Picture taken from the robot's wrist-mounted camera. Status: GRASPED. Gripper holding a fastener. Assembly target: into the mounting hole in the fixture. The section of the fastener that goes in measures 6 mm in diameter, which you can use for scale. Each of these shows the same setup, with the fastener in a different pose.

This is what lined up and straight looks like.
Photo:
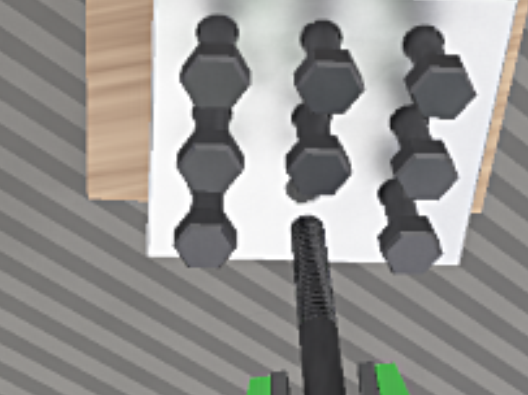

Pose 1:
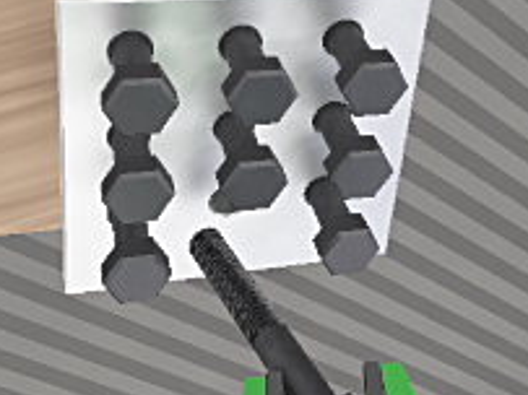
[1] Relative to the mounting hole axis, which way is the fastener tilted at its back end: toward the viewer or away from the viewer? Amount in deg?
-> 5° away

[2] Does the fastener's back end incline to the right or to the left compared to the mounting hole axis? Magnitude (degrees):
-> 16° right

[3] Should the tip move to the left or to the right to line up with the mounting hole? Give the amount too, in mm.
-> 5.8 mm right

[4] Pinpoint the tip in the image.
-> (203, 240)

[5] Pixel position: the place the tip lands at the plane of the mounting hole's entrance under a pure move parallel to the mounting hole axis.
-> (196, 211)

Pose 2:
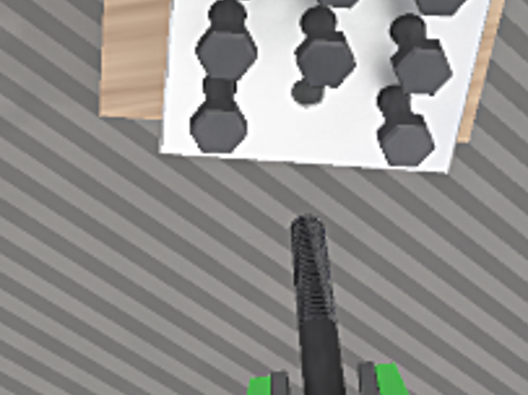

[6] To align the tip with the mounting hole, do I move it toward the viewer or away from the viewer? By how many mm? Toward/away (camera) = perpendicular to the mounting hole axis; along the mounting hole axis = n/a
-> 8.8 mm toward

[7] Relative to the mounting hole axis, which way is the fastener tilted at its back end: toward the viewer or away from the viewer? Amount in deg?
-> 0°

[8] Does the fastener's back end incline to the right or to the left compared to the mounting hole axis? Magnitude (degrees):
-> 0°

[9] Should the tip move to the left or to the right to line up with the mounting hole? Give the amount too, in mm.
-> 3.0 mm right

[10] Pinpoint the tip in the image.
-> (307, 227)

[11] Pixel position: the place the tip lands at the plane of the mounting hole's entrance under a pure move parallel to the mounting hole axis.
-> (296, 131)

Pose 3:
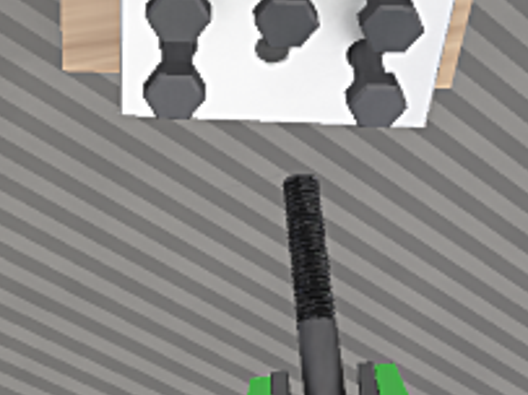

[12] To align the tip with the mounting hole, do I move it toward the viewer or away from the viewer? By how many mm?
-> 6.6 mm toward

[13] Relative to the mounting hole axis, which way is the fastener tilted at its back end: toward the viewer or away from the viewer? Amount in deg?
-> 21° away

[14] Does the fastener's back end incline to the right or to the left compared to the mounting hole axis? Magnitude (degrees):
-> 1° right

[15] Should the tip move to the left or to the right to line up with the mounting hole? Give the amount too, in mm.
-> 2.6 mm left

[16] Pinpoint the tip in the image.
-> (300, 181)

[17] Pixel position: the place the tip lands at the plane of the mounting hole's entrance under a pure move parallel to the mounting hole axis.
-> (289, 77)

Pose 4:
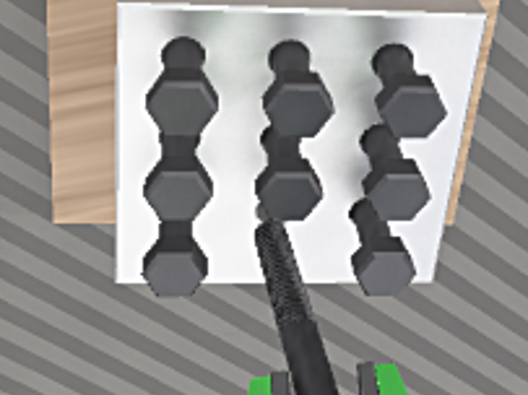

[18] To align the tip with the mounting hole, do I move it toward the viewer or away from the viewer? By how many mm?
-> 1.4 mm away

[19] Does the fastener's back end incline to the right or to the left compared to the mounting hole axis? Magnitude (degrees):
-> 7° right

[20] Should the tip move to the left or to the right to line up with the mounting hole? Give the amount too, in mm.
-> 1.2 mm right

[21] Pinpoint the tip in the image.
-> (269, 232)

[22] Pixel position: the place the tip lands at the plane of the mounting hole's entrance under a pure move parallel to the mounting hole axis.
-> (266, 206)

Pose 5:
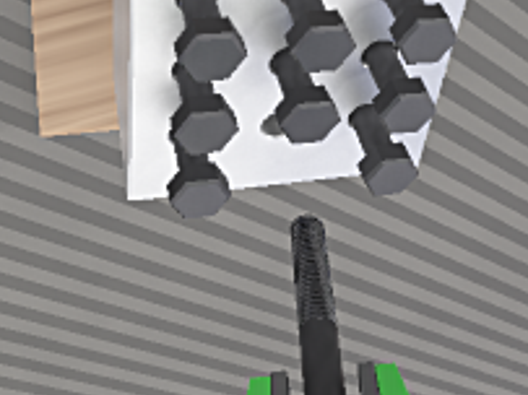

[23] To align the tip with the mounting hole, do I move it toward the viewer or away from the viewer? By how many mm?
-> 3.5 mm toward

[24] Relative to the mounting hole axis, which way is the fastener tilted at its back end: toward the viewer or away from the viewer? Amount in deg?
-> 13° toward

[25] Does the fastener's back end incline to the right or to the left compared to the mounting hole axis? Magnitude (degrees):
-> 8° left

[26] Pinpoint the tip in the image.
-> (307, 227)

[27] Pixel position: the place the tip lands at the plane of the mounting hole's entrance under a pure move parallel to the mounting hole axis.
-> (278, 138)

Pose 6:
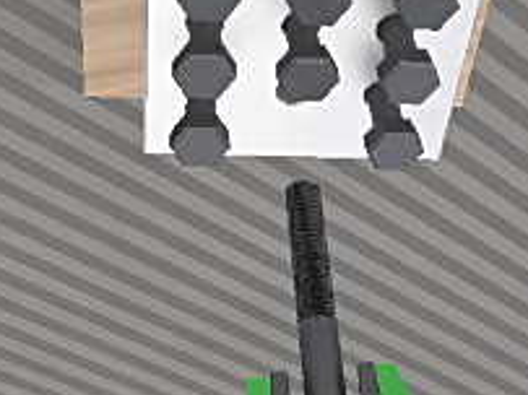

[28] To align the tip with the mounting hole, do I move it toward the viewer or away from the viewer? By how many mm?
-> 2.3 mm away

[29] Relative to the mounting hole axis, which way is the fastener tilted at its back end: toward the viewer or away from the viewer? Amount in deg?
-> 13° away

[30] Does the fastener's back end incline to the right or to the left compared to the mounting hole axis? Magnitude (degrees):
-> 0°

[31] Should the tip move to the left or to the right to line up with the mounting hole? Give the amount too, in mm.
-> 0.1 mm right

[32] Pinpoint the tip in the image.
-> (302, 188)

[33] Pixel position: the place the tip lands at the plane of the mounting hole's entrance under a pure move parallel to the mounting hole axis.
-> (291, 83)

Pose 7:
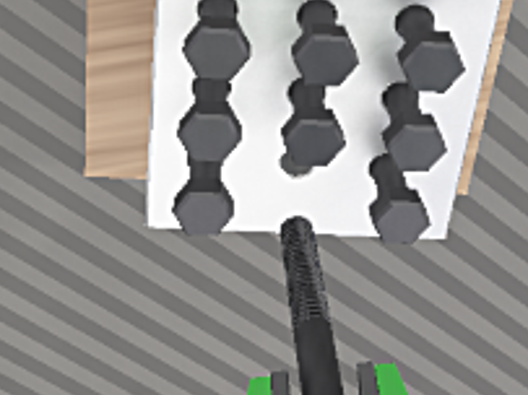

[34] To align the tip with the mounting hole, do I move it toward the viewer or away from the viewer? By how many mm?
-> 0.5 mm toward

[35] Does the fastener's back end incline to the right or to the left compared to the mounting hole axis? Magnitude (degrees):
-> 2° right

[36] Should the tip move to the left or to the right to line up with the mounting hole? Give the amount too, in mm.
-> 1.4 mm right

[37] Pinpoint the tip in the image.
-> (296, 228)

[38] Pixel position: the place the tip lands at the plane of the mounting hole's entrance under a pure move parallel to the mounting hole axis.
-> (289, 166)
